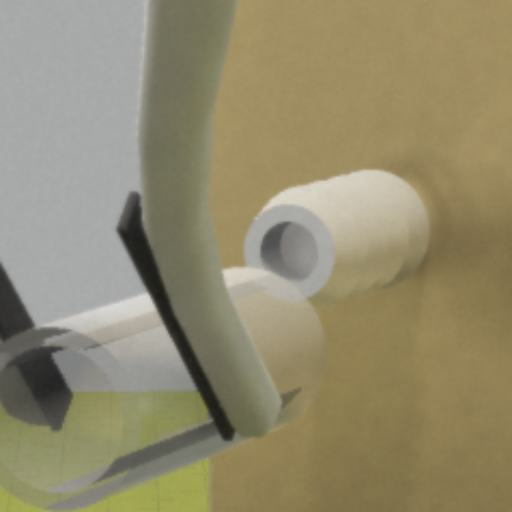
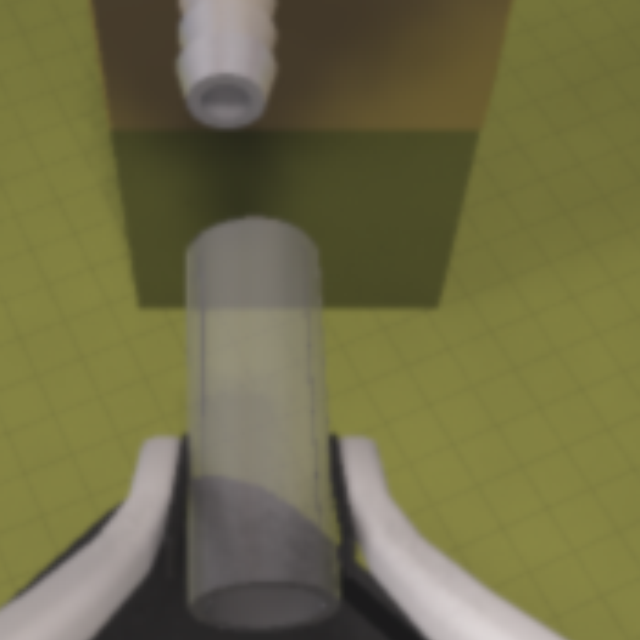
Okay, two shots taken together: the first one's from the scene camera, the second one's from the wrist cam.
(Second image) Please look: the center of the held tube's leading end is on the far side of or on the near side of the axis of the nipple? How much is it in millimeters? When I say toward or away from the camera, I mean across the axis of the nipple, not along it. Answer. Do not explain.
7.1 mm to the far side
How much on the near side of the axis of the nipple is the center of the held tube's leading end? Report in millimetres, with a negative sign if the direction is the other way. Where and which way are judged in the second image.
-7.1
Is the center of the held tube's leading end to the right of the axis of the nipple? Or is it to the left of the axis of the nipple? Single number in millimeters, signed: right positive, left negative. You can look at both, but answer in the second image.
3.3
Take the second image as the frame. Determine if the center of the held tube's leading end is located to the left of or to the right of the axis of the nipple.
Right
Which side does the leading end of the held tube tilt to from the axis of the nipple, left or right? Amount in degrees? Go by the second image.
1.8 degrees left
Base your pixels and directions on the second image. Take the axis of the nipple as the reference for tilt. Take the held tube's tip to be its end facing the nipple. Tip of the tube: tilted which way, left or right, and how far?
1.8° to the left
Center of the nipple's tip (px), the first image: (289, 252)
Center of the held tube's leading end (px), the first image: (248, 350)
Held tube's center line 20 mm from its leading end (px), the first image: (165, 380)
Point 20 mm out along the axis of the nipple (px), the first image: (204, 276)
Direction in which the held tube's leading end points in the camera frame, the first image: [0.48, -0.14, 0.87]
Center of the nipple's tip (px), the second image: (226, 101)
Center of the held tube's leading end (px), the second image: (252, 256)
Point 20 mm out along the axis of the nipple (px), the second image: (224, 237)
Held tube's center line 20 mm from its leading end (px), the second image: (257, 403)
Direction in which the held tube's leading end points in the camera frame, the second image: [-0.03, -0.90, 0.44]
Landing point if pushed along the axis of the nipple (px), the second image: (252, 141)
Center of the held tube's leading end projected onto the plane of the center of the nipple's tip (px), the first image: (320, 327)
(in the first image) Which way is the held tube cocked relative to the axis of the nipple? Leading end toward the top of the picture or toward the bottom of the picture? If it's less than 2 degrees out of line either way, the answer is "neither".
neither
